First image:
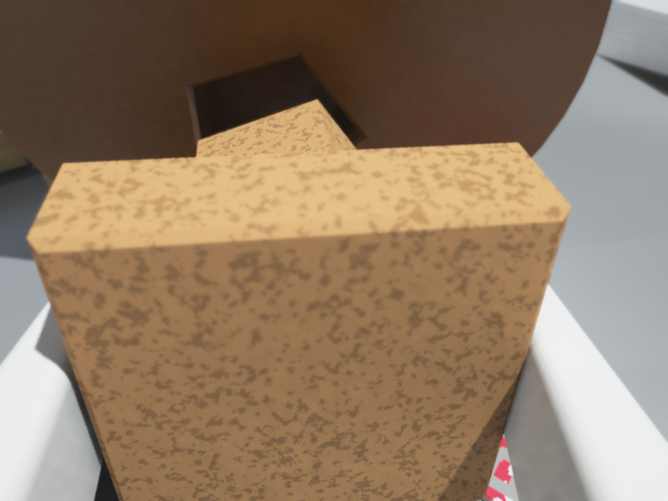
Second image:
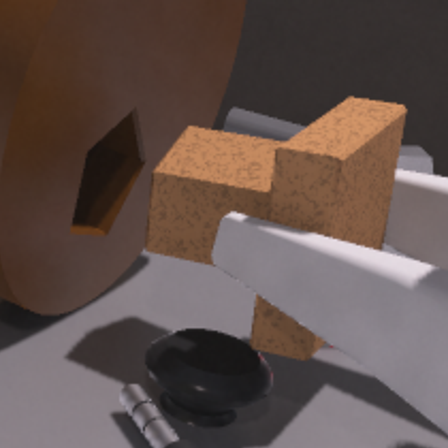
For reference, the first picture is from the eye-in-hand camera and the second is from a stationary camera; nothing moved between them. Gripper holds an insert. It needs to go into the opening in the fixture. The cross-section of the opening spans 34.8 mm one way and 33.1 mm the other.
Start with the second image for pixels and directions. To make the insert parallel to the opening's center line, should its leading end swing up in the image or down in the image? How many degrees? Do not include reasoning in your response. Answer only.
10° up
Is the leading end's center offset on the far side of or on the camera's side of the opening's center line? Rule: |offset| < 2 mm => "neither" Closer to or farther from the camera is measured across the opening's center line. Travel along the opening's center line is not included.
Far side
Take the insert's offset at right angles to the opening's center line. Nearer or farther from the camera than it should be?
farther
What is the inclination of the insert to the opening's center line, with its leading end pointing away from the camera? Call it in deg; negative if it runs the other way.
-1
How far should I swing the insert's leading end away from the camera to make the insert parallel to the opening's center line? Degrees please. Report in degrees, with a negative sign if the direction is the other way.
+1
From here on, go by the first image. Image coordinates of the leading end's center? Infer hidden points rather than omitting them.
[286, 187]
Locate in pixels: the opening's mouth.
[272, 137]
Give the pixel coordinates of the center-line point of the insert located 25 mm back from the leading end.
[297, 271]
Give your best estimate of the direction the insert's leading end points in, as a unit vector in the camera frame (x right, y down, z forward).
[-0.12, -0.59, 0.80]
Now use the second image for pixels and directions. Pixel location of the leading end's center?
[169, 195]
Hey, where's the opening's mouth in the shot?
[109, 178]
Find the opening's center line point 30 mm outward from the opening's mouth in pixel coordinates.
[208, 218]
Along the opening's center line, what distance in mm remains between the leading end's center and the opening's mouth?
16.5 mm
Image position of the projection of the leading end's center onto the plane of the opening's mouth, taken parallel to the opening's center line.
[116, 174]
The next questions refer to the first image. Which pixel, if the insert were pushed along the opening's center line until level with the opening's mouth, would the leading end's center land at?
[288, 135]
